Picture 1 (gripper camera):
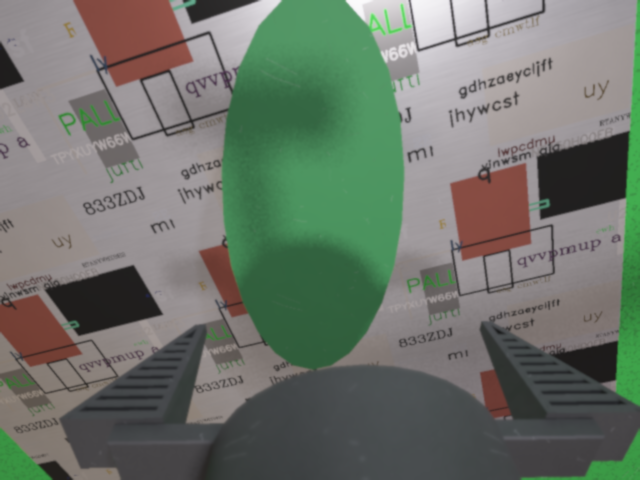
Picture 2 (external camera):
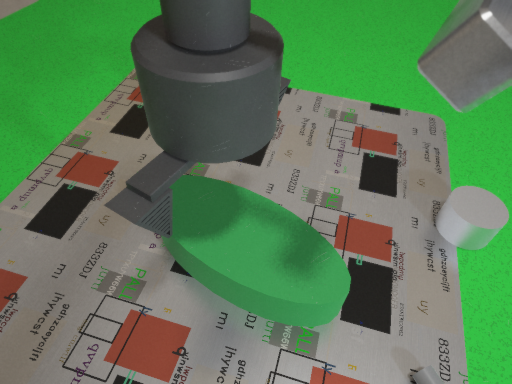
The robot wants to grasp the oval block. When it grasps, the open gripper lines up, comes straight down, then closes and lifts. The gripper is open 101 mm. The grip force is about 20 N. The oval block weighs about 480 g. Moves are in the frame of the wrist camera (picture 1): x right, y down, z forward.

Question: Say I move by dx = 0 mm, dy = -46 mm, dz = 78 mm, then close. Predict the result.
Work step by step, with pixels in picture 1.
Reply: Open fingertips: [242, 215] and [427, 213]
Their height above the table: 12 mm
Way in: a finger hits the oval block at [228, 246].
Answer: A finger hits the oval block on the way in.

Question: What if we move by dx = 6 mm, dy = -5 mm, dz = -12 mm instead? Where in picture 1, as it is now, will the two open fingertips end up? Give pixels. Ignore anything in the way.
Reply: [215, 319] and [510, 316]

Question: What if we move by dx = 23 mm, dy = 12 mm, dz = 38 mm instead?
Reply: [278, 338] and [499, 335]

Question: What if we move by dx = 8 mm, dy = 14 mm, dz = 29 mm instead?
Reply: [242, 347] and [473, 344]

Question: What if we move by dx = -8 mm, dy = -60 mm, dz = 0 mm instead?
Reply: [185, 166] and [459, 164]
